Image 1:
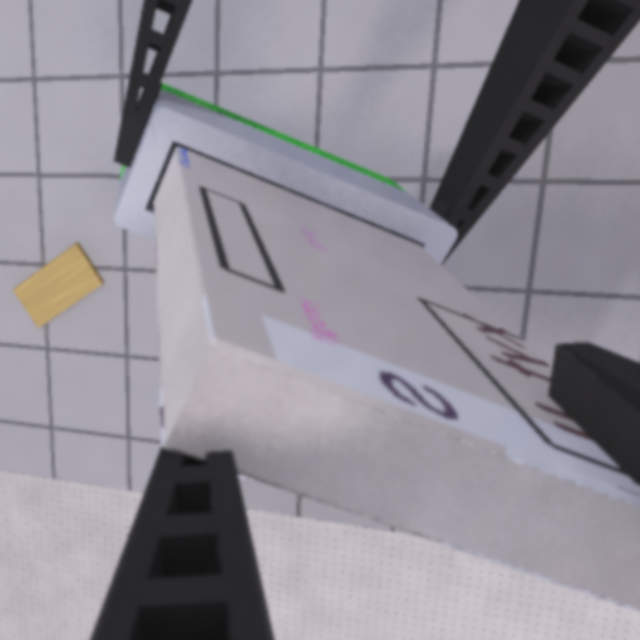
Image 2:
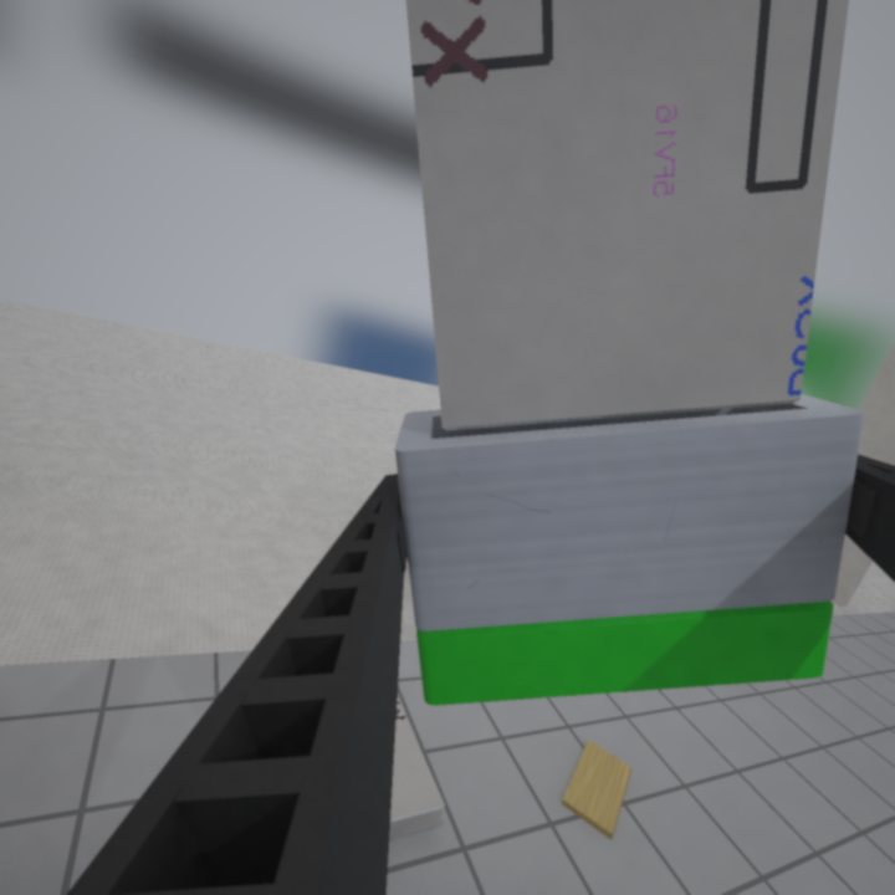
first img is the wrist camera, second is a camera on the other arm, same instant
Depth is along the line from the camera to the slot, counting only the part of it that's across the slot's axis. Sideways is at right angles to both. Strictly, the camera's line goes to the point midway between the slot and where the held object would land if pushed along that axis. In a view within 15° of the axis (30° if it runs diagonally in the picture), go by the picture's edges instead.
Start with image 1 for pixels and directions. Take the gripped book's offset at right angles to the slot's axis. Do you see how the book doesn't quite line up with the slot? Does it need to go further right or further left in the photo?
It needs to go further left.
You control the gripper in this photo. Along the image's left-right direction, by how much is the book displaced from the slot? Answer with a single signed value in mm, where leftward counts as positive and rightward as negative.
-0.7 mm
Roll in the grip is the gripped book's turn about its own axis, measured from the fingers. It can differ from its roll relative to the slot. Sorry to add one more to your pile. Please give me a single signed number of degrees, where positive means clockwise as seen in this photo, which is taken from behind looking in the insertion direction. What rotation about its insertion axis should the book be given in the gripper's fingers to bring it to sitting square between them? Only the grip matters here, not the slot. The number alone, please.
-27
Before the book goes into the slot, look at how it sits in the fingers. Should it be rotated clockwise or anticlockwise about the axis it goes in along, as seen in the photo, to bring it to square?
It should be rotated anticlockwise.
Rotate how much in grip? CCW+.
+27°
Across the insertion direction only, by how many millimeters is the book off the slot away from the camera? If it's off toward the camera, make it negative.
-1.1 mm
